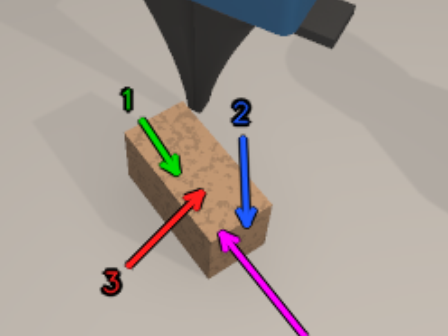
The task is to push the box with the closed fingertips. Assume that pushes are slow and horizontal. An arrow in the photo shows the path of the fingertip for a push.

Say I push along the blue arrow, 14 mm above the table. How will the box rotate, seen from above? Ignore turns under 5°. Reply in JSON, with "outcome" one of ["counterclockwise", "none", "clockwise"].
{"outcome": "clockwise"}
